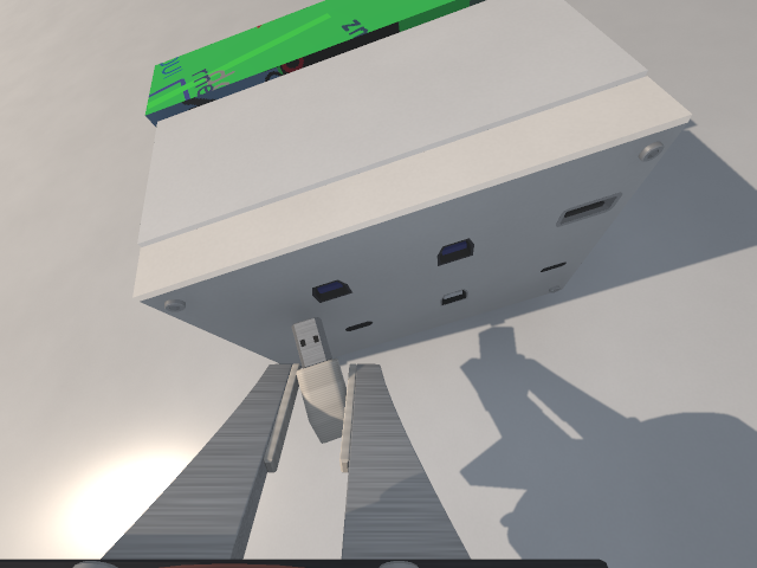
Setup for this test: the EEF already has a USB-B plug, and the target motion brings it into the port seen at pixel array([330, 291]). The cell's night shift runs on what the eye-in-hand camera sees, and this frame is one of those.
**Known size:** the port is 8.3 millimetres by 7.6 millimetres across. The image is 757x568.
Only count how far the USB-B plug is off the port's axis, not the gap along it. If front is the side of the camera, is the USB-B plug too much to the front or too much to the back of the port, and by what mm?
Too much to the back, 8.6 mm.

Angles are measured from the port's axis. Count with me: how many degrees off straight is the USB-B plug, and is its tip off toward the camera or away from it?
17 degrees, toward the camera.

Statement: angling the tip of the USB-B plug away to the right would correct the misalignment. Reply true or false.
true

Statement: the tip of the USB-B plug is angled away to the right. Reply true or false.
false

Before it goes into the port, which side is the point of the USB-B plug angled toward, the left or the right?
It's angled toward the left.

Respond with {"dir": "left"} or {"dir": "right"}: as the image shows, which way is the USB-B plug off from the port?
{"dir": "left"}
